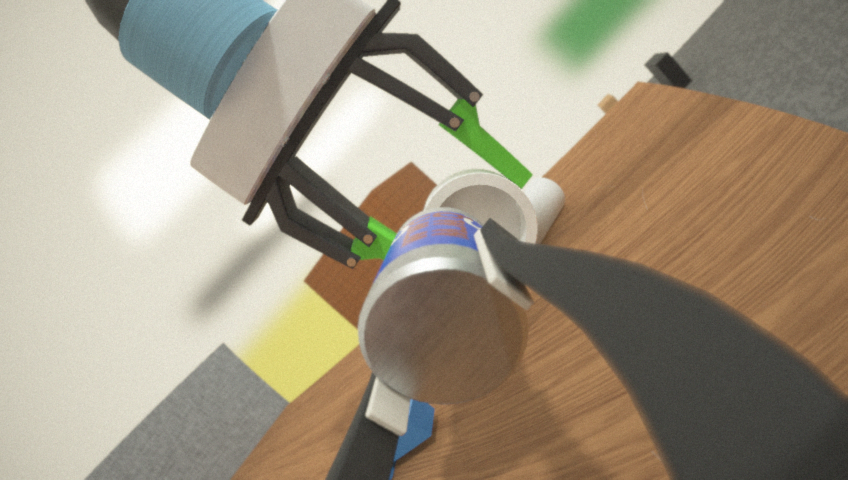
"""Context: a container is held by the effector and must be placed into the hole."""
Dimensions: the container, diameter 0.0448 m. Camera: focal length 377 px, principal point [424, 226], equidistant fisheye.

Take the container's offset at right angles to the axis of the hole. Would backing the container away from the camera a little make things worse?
Yes

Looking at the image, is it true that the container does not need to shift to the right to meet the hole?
No

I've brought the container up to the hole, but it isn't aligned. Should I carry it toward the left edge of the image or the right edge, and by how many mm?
The right edge, 18.5 mm

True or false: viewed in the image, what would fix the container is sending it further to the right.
True
